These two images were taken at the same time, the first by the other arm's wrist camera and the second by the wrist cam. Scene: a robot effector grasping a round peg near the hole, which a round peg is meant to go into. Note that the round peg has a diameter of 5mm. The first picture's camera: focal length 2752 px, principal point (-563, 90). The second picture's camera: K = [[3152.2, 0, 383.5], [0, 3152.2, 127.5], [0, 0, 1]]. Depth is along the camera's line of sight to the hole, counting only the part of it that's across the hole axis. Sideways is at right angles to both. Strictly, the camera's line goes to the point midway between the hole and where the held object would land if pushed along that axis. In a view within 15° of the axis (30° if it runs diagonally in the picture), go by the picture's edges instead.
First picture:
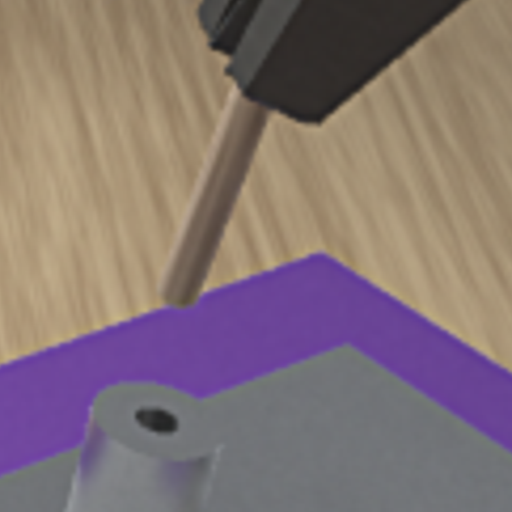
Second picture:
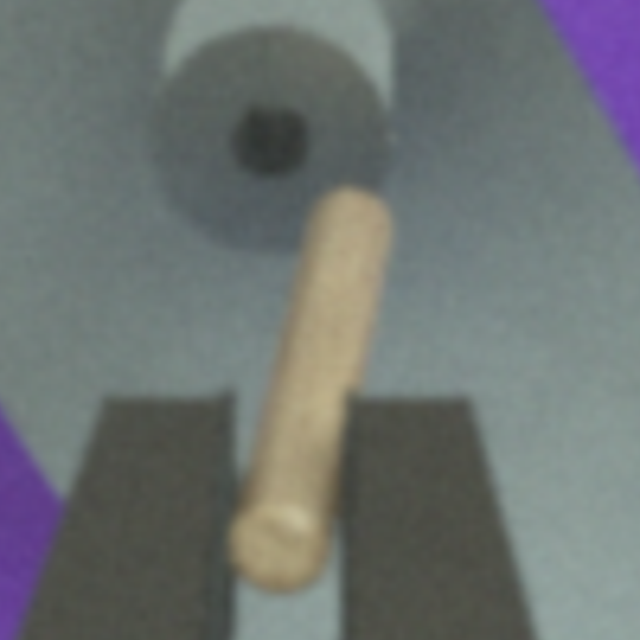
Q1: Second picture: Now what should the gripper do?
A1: Tilt the round peg's back end 4.2° to the right and 4.1° toward the viewer, pivoting on its tip. Move the round peg 5.3 mm to the left. Then guide it straight in.
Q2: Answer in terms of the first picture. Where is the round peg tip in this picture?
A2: (175, 298)
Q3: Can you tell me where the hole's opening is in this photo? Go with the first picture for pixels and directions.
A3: (157, 420)
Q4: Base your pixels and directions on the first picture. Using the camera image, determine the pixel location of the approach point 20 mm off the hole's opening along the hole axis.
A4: (194, 280)
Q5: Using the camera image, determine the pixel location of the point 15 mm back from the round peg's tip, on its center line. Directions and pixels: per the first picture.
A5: (214, 197)
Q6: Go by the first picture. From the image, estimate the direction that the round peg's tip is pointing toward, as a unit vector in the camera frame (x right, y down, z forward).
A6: [-0.15, 0.82, 0.55]
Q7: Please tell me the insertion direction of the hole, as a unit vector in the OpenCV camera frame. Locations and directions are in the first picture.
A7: [-0.08, 0.87, 0.49]
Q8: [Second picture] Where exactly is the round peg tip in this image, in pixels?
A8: (351, 223)
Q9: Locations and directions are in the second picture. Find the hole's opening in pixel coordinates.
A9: (270, 141)
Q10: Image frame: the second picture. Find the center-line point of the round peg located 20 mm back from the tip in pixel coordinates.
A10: (318, 371)
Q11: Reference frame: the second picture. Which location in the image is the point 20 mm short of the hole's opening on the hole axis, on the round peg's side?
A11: (258, 249)
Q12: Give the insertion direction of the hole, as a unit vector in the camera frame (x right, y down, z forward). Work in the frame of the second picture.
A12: [0.00, -0.31, 0.95]
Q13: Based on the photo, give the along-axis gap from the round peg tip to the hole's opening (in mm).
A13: 13.8
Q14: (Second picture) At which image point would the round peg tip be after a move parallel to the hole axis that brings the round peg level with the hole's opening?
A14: (353, 151)
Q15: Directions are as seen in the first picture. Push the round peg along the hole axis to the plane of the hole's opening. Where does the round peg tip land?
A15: (150, 394)
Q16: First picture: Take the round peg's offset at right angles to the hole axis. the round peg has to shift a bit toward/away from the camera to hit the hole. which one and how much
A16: toward, 5.1 mm
